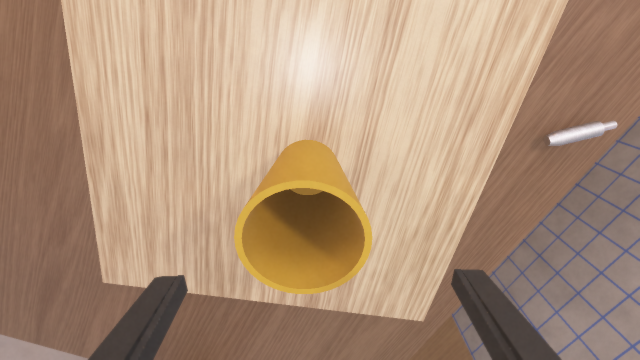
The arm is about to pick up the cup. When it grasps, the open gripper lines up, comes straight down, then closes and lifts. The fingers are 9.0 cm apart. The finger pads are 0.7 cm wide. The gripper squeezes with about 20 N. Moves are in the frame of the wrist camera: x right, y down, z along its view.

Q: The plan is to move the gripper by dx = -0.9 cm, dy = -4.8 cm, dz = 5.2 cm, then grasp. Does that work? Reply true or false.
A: false

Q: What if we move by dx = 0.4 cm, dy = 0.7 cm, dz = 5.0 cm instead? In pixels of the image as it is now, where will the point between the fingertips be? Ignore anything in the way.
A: (328, 261)

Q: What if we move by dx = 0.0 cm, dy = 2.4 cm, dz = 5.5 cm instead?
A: (319, 291)

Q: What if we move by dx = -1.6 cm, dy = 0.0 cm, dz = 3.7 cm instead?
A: (285, 253)

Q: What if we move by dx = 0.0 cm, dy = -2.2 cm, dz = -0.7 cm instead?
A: (319, 216)
